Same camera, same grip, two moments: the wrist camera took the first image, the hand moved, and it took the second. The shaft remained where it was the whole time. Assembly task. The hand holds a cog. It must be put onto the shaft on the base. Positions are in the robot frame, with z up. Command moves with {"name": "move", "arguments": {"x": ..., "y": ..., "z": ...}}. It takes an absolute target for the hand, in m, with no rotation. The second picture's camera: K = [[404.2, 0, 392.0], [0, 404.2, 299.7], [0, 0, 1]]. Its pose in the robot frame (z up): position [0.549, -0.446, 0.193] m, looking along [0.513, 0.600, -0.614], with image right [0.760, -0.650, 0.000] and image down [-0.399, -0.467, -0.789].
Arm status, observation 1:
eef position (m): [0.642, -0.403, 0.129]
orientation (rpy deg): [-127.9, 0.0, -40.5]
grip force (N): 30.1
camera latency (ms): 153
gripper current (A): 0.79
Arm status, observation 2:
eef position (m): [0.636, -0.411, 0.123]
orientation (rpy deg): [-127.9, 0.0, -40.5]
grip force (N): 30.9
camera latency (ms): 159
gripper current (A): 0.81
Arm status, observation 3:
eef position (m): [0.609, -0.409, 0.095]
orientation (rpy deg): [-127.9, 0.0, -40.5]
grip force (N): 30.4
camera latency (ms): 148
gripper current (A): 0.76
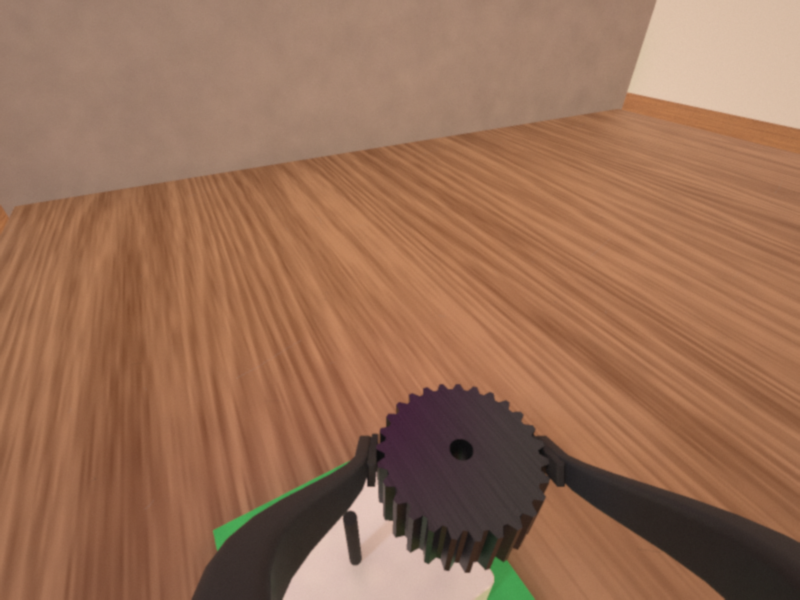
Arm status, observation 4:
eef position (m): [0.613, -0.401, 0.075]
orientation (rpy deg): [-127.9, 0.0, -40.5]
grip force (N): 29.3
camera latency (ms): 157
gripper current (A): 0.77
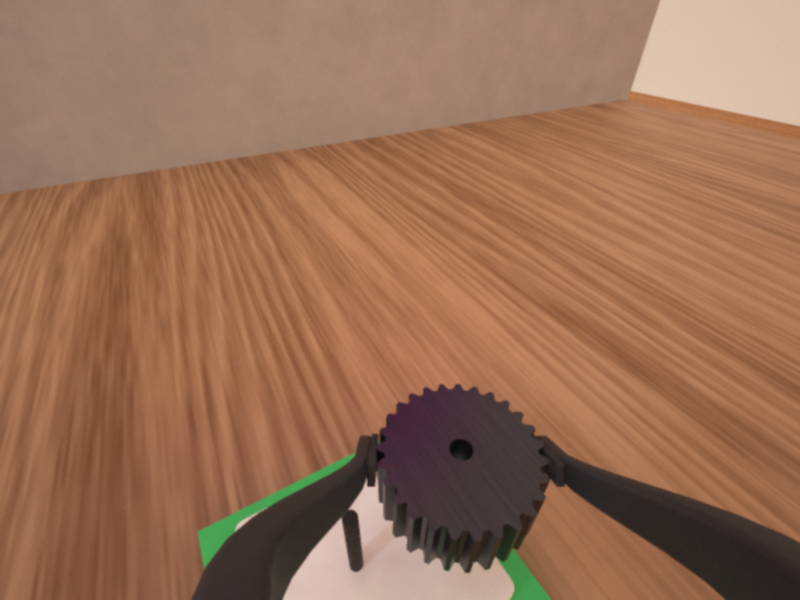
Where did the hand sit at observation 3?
[0.609, -0.409, 0.095]
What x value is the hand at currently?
0.613 m
